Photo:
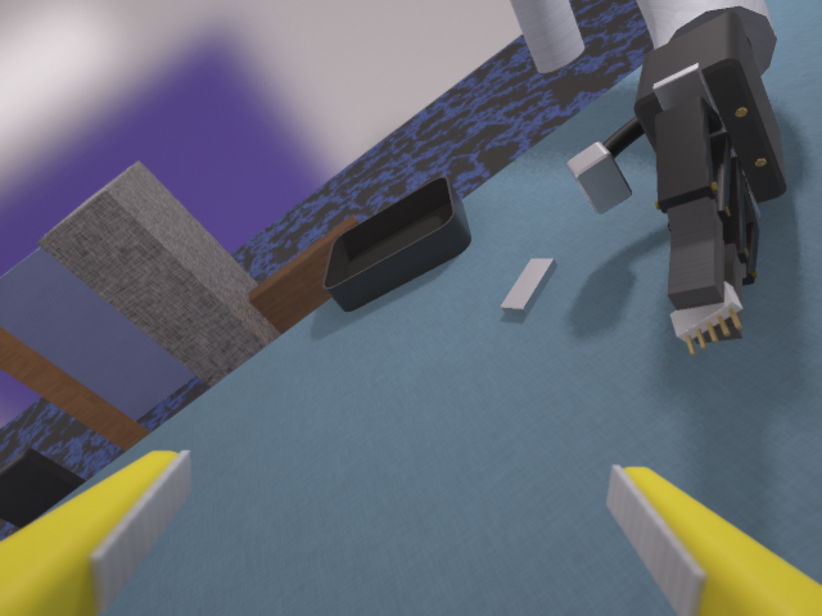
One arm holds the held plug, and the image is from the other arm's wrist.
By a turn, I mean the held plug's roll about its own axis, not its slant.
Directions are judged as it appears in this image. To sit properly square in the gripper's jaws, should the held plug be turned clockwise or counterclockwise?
Clockwise
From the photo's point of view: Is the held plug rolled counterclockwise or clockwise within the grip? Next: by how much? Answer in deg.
Counterclockwise, 20 deg
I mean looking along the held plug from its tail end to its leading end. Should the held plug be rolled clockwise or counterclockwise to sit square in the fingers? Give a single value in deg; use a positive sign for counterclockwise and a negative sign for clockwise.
20
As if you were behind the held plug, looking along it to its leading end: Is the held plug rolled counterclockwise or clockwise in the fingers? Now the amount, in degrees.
Clockwise, 20 deg
